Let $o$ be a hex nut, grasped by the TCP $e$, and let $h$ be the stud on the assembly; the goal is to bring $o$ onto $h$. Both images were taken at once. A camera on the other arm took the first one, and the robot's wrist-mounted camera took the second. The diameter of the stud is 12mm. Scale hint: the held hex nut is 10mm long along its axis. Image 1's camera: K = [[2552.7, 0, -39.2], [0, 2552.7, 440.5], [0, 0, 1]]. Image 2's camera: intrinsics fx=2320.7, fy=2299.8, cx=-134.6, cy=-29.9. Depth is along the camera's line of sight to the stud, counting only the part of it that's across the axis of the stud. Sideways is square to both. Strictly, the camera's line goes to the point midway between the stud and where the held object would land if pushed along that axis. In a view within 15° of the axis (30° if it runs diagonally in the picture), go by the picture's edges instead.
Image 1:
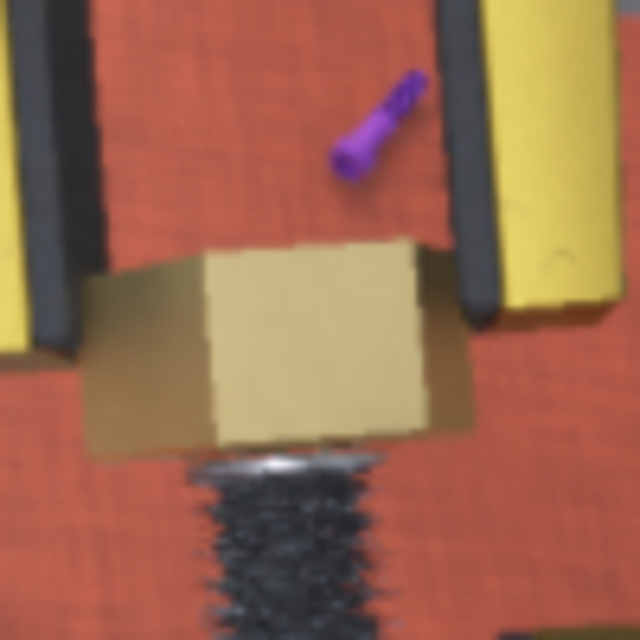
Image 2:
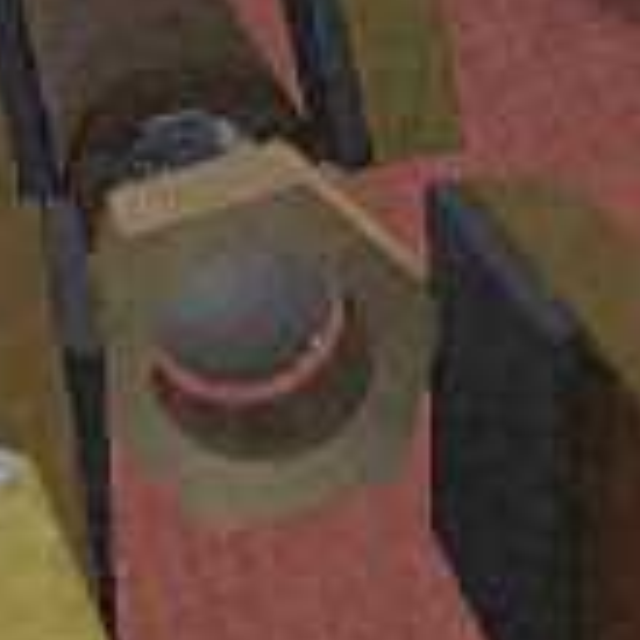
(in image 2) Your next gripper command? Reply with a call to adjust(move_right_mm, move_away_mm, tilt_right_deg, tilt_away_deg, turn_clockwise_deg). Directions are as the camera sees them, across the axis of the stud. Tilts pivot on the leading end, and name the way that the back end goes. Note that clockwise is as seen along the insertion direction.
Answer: adjust(0.0, 0.0, 0, 0, 0)
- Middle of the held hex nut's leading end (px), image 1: x=283, y=449
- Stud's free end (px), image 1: x=284, y=457
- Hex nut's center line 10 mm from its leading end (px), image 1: x=269, y=270
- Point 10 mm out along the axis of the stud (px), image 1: x=270, y=278
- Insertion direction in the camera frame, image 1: [0.07, 1.00, -0.04]
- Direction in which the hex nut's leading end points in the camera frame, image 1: [0.07, 1.00, -0.04]
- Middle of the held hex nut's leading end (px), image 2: x=239, y=304
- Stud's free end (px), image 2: x=238, y=302
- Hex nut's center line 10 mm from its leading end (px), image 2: x=261, y=359
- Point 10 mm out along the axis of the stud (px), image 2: x=260, y=356
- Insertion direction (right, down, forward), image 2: [0.03, -0.18, 0.98]
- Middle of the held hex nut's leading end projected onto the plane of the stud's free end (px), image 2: x=238, y=302
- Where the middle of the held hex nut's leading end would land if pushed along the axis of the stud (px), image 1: x=284, y=457
